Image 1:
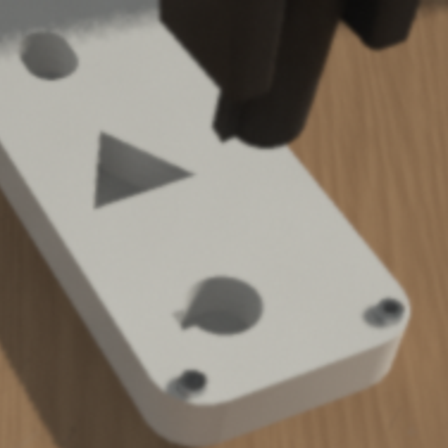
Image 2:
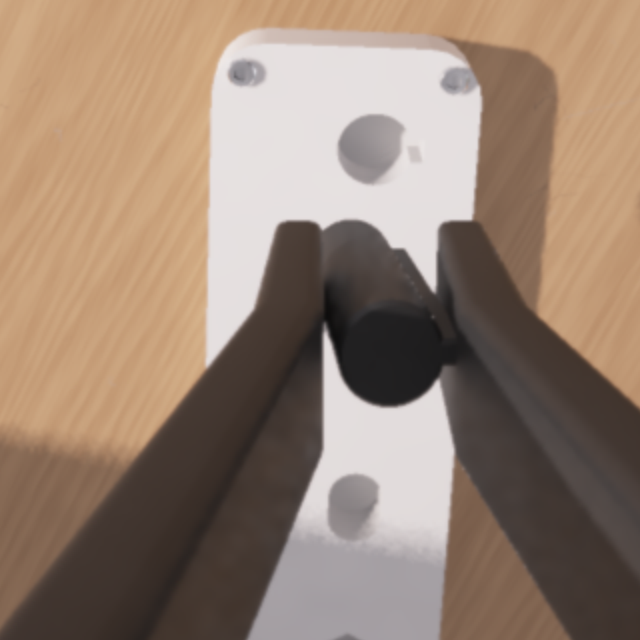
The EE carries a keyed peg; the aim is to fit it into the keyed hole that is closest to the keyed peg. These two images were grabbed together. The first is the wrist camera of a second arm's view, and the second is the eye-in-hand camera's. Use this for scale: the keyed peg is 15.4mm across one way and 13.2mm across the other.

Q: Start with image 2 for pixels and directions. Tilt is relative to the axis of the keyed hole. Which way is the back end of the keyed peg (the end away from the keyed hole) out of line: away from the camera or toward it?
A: Toward it
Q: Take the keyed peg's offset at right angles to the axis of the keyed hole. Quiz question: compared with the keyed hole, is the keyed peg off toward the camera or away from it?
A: Away from it
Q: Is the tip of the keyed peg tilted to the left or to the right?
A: The tip is tilted to the left.
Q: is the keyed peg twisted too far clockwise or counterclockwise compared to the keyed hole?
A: counterclockwise
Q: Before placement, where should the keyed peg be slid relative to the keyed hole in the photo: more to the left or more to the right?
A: It should be slid more to the right.
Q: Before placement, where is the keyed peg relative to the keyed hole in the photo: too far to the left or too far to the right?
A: It's too far to the left.
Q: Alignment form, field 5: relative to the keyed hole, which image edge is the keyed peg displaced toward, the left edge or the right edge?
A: Left edge
